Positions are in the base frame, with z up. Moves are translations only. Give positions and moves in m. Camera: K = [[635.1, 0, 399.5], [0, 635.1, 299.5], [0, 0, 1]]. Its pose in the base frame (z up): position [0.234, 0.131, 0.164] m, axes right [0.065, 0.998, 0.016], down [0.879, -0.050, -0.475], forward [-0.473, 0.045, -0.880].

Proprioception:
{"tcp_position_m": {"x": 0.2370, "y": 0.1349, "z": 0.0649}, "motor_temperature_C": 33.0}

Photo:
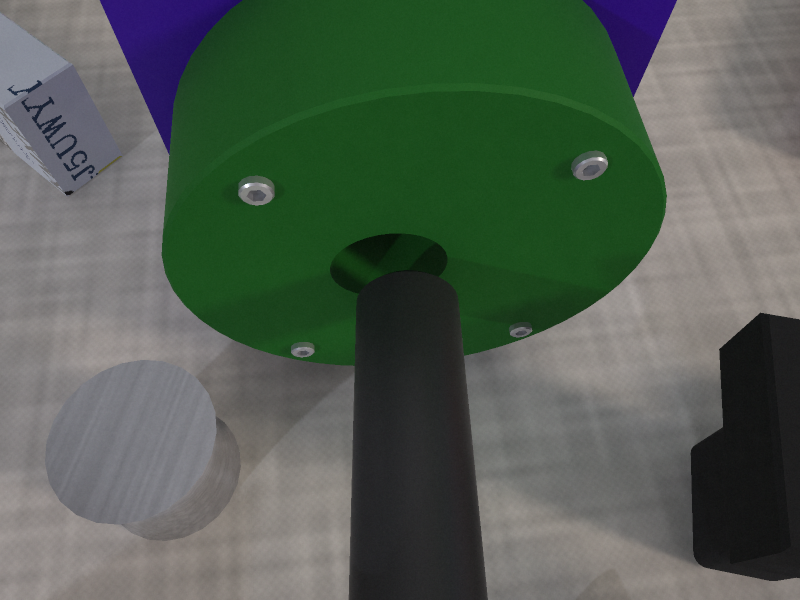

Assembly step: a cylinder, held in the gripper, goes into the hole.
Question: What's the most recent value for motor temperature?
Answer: 33.0 C
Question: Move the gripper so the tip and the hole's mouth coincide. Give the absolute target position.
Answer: {"x": 0.2328, "y": 0.1316, "z": 0.0690}
